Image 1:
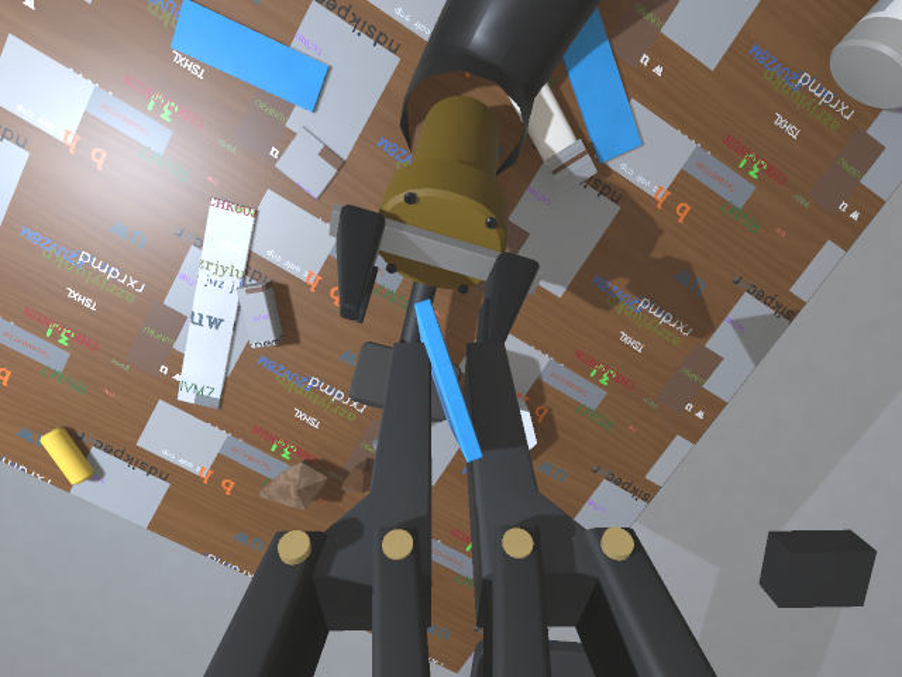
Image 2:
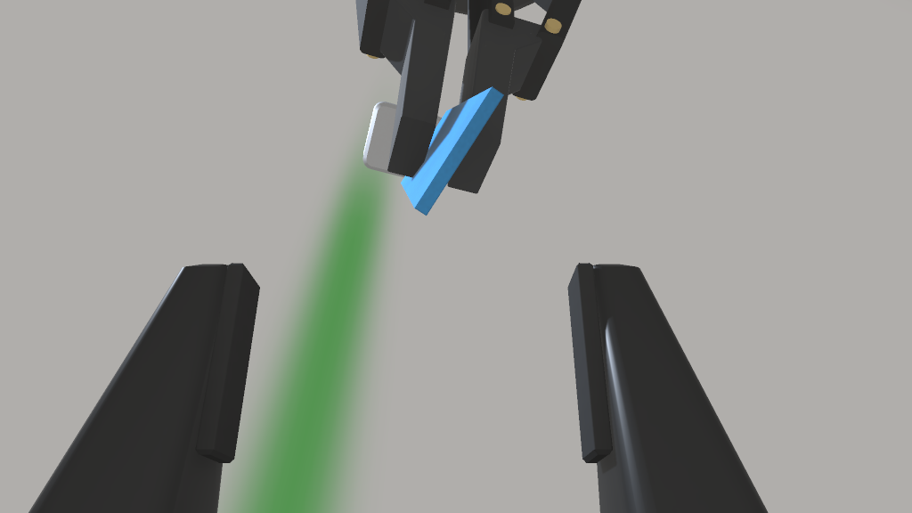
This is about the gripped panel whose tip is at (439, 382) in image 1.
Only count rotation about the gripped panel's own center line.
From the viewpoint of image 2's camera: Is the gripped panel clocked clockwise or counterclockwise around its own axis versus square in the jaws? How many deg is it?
19 degrees clockwise
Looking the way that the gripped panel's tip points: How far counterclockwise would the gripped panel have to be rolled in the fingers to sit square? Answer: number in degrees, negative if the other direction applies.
-19
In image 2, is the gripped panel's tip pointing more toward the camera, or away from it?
toward
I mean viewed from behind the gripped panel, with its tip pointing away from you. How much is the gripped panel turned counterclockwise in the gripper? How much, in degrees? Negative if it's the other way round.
19
